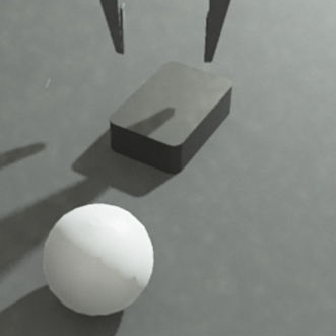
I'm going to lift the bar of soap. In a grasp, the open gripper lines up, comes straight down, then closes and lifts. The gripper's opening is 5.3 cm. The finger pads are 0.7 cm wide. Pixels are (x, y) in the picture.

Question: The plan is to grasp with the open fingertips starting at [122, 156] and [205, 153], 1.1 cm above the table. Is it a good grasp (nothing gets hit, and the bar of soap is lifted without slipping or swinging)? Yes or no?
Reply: No
